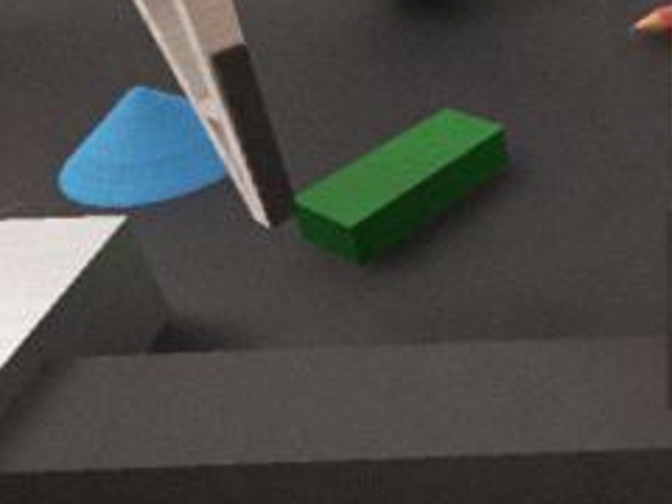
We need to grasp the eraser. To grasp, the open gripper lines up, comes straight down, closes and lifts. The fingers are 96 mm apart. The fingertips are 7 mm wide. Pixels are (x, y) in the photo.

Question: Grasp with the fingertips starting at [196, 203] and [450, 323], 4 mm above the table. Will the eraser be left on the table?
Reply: Yes.
